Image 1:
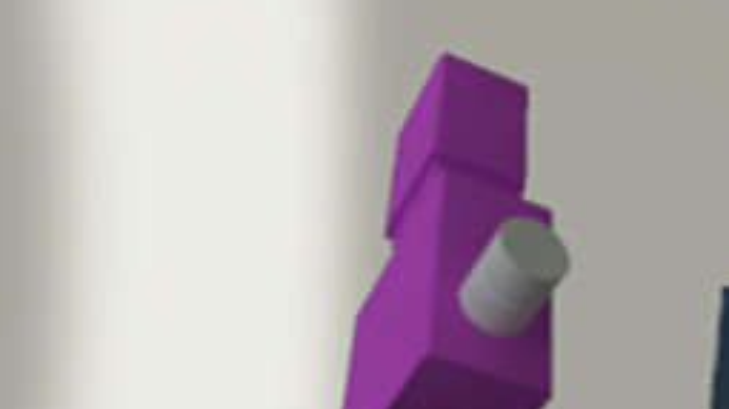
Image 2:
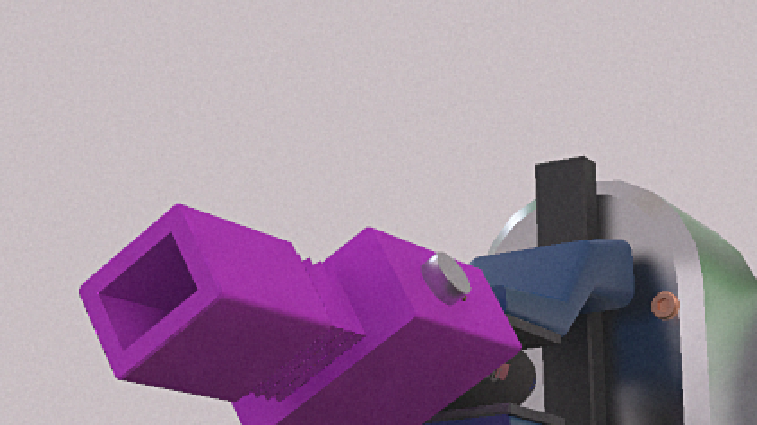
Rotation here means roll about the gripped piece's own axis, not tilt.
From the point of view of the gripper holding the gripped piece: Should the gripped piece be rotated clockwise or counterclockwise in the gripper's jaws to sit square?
Counterclockwise
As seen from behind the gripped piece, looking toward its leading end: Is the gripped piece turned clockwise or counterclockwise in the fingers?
Clockwise
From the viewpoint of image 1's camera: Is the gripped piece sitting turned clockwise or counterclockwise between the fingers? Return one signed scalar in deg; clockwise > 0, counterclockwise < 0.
27
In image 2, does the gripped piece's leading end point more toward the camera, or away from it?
Toward
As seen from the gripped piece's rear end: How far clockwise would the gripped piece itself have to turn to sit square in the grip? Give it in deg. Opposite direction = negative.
-27
